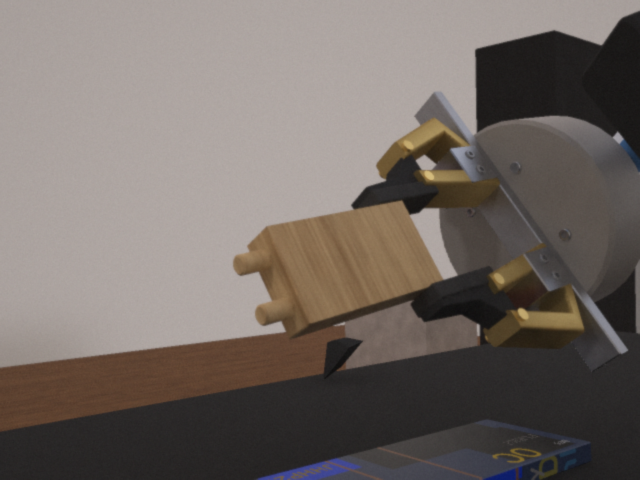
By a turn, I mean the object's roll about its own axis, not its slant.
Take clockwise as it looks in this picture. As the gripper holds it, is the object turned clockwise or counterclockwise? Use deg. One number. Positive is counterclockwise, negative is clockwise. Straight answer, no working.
-6.6

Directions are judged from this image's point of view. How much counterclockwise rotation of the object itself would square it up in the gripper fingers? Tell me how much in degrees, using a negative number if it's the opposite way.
6.6
